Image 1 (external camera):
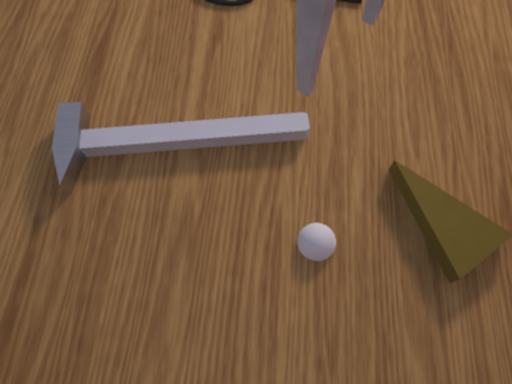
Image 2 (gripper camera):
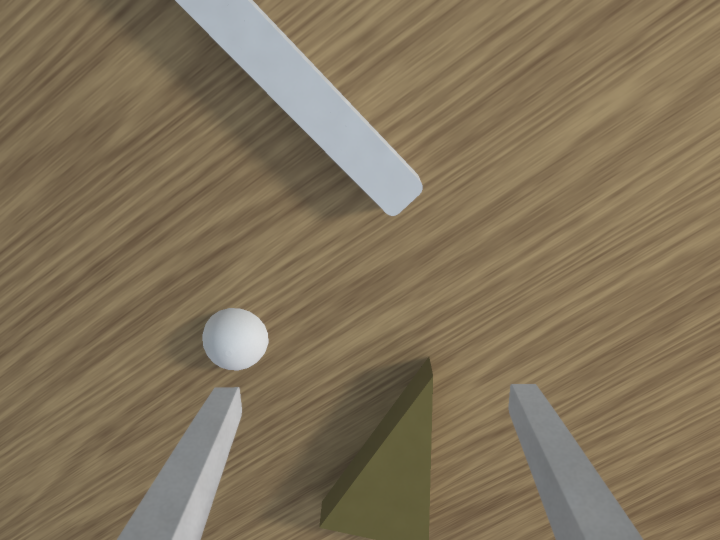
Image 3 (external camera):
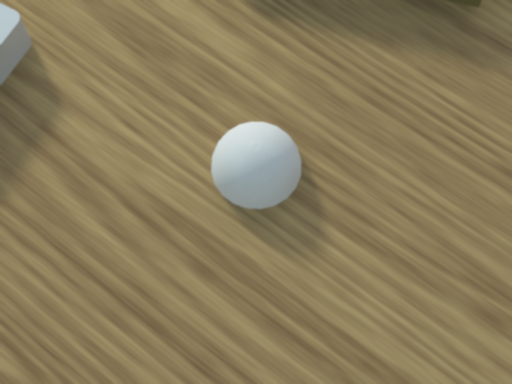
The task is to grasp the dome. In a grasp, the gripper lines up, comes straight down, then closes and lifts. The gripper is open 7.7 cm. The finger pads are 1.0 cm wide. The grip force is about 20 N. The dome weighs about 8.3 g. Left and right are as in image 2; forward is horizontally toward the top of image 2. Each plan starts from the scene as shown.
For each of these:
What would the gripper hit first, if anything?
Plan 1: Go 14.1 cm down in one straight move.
Nothing
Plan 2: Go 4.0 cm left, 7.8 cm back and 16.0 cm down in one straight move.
The dome
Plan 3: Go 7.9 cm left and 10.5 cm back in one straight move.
Nothing
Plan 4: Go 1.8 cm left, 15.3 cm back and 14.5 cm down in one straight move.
The triangular block
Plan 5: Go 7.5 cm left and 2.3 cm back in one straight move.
Nothing
